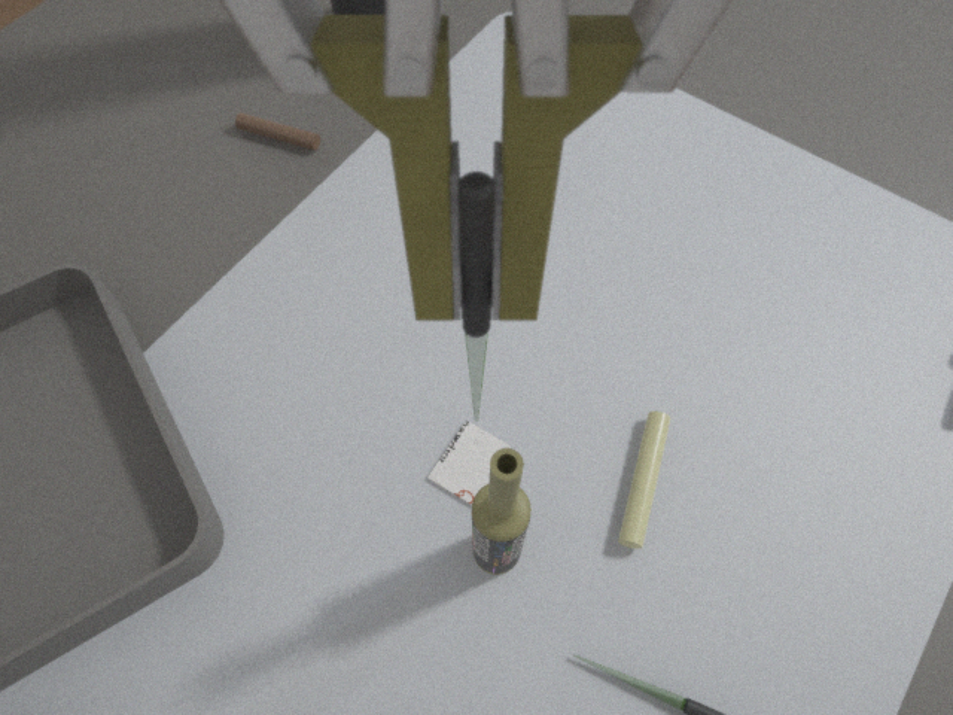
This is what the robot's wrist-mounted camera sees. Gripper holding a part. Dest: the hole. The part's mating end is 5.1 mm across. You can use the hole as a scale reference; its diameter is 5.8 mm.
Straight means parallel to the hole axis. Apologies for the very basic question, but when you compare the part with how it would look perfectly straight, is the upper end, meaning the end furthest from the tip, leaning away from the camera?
Yes
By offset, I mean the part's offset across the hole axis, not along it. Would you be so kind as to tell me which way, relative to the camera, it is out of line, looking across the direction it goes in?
Away from the camera
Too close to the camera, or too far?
Too far.
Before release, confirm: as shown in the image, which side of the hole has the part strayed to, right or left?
Left
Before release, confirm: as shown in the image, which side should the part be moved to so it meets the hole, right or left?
Right
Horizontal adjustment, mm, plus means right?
9 mm
